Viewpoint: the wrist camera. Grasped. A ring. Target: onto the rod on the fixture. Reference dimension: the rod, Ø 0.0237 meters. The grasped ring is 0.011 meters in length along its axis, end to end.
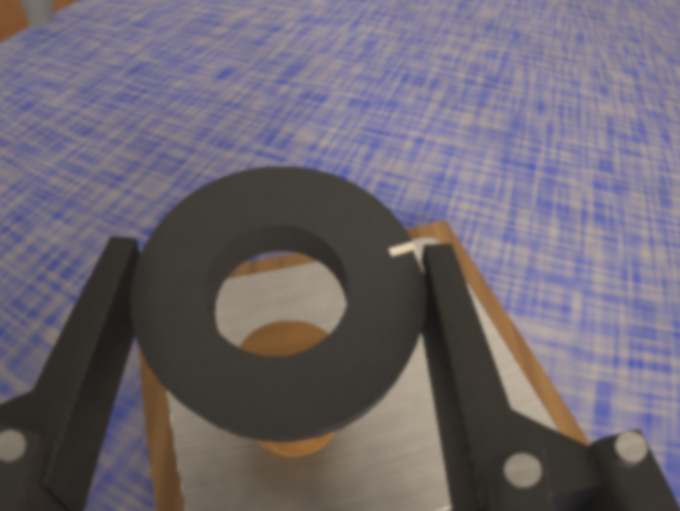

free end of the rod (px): [288, 363]
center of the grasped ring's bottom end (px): [280, 309]
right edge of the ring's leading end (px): [414, 294]
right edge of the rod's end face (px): [343, 358]
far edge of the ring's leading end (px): [271, 196]
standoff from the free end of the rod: 21 mm
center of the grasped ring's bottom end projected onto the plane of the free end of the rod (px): [284, 363]

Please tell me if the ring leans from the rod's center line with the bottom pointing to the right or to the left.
right

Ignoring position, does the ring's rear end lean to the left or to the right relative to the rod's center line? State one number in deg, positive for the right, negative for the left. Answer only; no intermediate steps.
-3

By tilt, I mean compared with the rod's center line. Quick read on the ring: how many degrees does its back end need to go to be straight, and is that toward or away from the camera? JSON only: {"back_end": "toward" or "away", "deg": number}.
{"back_end": "away", "deg": 16}

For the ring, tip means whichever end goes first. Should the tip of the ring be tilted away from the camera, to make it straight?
No
